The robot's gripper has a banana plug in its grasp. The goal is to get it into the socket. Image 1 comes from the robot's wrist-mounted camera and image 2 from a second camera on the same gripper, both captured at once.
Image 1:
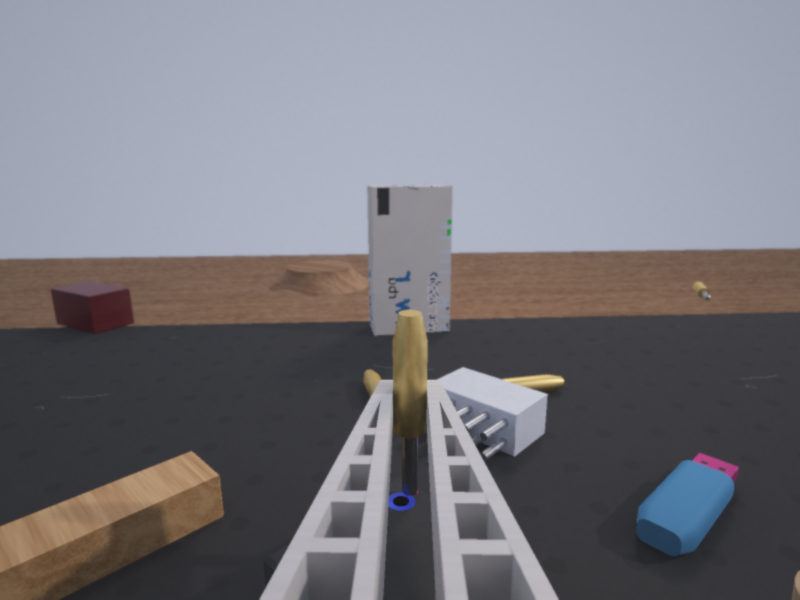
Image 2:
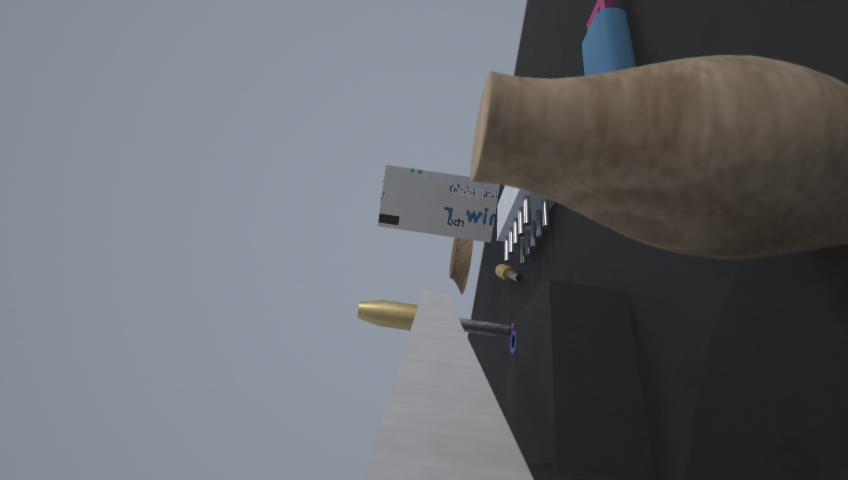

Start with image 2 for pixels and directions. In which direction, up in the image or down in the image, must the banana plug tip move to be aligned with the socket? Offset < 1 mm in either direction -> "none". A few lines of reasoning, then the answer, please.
Tip at (509, 331), socket at (513, 341)
Gap along the axis ≈ 1.2 mm
Pushed straight in, it lands at (513, 332)
Its miss has a component of 9.3 px up in the image
Scale that way ≈ 3.24 px/mm
Offset = 9.3 / 3.24 = 2.9 mm
=> down
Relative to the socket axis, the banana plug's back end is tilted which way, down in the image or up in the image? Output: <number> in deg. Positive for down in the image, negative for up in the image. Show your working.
Tip at (509, 331)
30 mm back along its center line: (416, 318)
If it were straight, that would be at (416, 318)
The difference has a component of 0.0 px up in the image
At about 3.21 px/mm, that's 0.0 / 3.21 = 0.0 mm
Its back end leans asin(0.0 / 30) = 0° that way
=> 0
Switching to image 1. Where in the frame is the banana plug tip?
(409, 492)
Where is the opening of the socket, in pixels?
(400, 501)
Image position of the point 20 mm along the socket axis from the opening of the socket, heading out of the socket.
(400, 430)
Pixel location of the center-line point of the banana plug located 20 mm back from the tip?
(409, 422)
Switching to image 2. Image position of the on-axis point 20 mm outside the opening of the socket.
(450, 332)
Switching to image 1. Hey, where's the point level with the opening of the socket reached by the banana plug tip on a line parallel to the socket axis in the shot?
(409, 496)
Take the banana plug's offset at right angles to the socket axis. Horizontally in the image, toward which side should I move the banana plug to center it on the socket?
The left.
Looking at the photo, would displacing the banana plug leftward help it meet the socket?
Yes
